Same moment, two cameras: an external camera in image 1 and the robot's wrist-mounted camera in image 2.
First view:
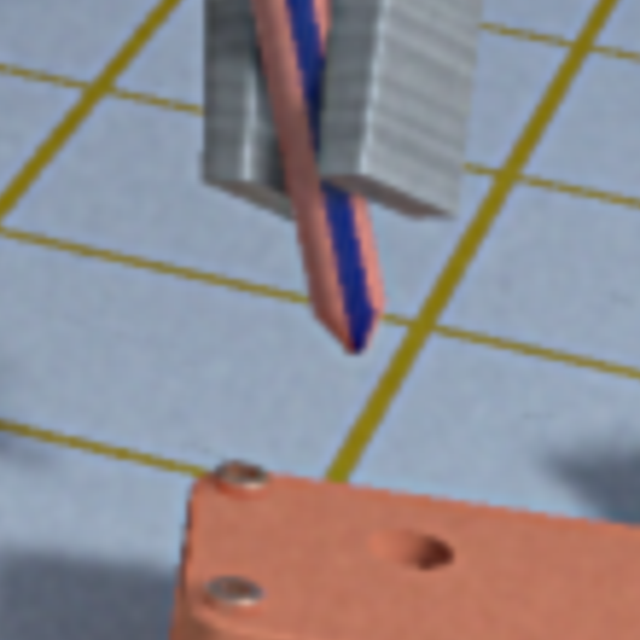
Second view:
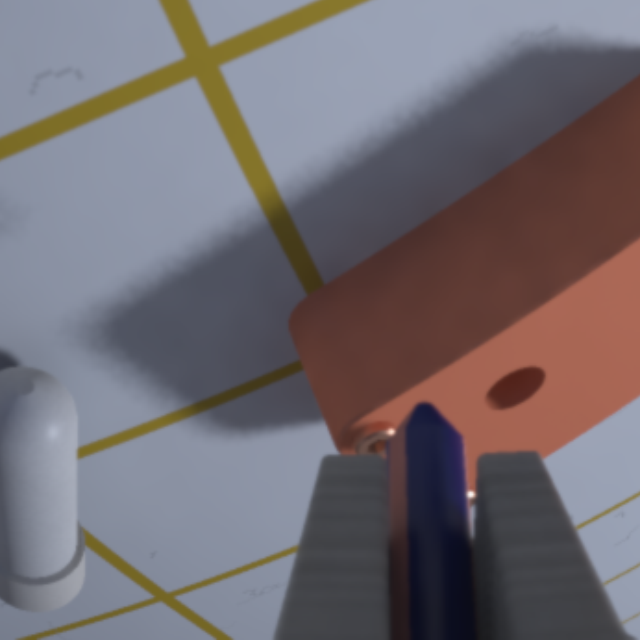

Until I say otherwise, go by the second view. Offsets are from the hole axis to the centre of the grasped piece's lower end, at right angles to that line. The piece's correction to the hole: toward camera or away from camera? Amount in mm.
Away from camera, 24.6 mm.
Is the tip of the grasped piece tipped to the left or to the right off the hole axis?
right
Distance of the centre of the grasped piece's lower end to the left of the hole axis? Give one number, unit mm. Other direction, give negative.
10.7
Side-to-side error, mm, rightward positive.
-10.7 mm
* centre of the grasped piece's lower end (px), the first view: (357, 351)
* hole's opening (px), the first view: (411, 549)
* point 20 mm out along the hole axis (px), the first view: (437, 377)
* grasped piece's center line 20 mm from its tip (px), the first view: (324, 176)
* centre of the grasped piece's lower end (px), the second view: (424, 407)
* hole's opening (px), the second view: (515, 388)
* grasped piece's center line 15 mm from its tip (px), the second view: (428, 527)
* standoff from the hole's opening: 10.6 mm
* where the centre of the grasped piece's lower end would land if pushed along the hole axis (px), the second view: (389, 338)
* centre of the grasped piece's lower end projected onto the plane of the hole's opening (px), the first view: (344, 438)
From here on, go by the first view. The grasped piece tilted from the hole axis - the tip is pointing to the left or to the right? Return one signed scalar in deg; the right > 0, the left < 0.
18
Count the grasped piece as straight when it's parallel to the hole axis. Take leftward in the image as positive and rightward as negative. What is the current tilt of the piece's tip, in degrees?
-18°
